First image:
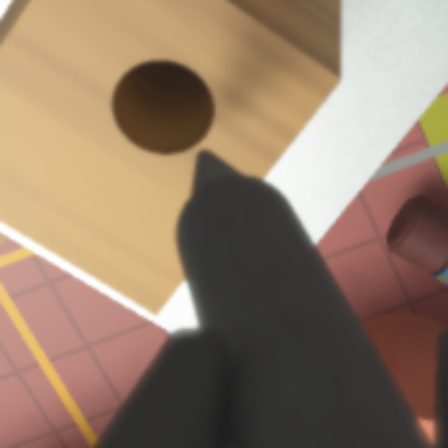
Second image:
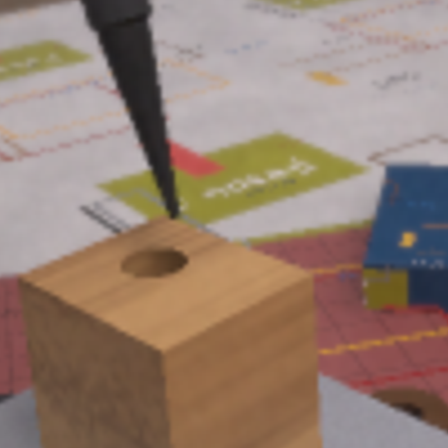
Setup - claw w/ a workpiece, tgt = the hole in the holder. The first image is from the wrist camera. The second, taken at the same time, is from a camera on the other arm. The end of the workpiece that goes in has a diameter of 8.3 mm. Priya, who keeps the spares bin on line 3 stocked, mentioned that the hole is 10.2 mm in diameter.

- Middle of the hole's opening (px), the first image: (163, 108)
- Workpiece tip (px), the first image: (205, 156)
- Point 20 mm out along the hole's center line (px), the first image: (143, 197)
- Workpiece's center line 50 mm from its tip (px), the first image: (266, 303)
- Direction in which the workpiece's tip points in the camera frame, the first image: [-0.20, -0.34, 0.92]
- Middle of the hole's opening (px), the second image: (154, 262)
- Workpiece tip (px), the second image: (175, 217)
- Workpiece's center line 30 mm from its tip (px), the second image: (122, 26)
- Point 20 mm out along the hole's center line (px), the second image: (141, 137)
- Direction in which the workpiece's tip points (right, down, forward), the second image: [0.26, 0.96, 0.10]
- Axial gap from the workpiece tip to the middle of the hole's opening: 5.4 mm
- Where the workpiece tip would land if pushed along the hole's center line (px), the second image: (178, 250)
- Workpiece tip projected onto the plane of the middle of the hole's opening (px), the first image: (208, 134)
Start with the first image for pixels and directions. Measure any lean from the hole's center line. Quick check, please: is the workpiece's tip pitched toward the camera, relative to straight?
No
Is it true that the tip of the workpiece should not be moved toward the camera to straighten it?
No
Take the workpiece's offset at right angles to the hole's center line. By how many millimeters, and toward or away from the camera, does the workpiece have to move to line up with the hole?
1.8 mm toward the camera.
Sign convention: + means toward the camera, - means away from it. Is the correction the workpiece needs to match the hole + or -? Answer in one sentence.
The correction is +.
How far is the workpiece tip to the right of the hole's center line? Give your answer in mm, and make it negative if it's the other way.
4.8
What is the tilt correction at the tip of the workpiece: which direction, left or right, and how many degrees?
Right, 6°
